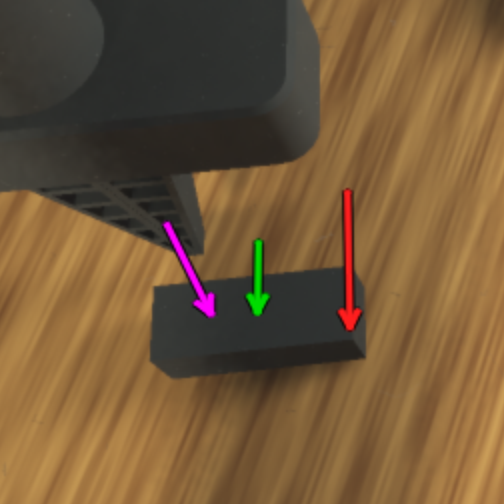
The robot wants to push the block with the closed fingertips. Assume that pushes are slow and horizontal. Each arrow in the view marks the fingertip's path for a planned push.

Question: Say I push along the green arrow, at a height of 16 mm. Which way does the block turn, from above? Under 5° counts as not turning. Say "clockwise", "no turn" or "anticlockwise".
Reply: no turn
